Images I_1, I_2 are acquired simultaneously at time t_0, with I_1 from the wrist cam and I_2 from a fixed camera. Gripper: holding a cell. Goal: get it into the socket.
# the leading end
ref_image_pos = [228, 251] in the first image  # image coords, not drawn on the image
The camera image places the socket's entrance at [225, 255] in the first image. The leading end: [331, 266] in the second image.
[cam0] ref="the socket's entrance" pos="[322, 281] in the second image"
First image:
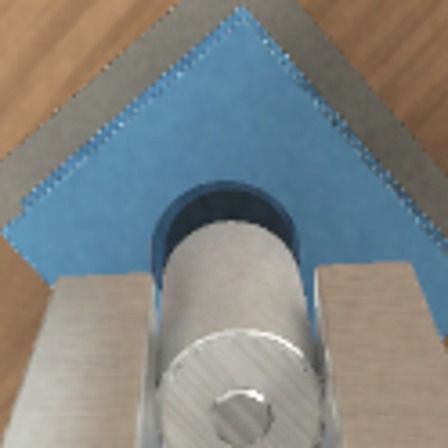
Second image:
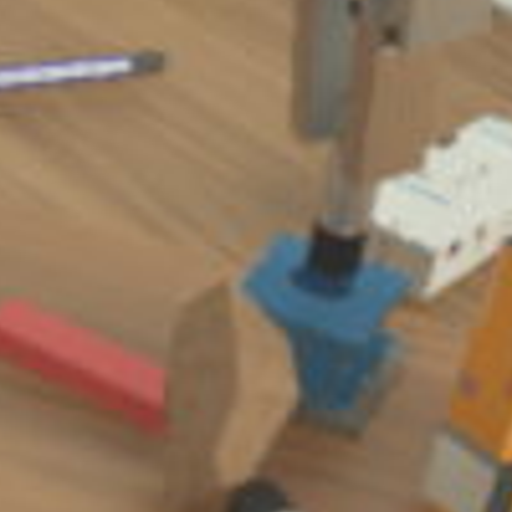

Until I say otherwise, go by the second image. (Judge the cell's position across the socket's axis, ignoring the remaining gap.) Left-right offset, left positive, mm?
-1 mm
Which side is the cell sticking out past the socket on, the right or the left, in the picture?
right
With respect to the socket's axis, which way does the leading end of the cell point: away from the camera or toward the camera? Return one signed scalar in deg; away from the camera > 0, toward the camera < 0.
+3
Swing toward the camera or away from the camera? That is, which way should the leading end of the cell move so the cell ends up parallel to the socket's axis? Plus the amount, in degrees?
Toward, 3 deg
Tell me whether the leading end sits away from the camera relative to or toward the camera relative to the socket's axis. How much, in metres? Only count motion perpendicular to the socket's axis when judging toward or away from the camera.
Away, 0.001 m
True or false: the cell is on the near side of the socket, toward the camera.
False
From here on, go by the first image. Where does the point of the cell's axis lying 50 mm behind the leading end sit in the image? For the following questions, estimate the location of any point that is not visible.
[241, 413]
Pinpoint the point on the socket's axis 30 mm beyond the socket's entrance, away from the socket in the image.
[223, 323]
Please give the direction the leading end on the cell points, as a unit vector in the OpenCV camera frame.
[-0.06, -0.29, 0.96]
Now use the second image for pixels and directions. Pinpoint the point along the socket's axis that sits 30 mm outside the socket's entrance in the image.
[349, 180]
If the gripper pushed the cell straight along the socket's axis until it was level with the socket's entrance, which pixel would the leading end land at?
[327, 281]
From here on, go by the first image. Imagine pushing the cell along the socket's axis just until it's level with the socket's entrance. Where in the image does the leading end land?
[228, 242]
